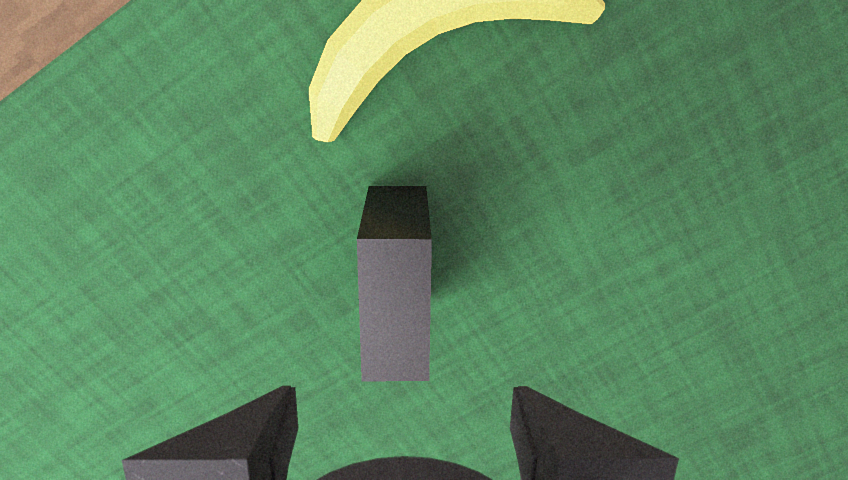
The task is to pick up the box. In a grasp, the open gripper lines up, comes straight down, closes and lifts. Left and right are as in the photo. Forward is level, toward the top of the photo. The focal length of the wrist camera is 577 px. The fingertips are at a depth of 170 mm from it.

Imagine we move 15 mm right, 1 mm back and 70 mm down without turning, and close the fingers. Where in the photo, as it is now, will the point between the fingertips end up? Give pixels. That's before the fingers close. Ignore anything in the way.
(443, 299)

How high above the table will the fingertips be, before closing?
70 mm

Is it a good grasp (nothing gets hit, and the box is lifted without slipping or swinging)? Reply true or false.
false

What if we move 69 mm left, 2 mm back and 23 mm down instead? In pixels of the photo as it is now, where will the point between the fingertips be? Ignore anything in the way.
(194, 372)

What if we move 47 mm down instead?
(405, 326)

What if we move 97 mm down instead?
(406, 269)

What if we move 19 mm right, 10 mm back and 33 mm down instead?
(459, 370)

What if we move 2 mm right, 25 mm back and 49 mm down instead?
(411, 379)

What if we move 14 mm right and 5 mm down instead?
(451, 396)

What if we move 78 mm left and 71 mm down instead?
(213, 298)

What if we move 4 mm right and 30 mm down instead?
(417, 351)
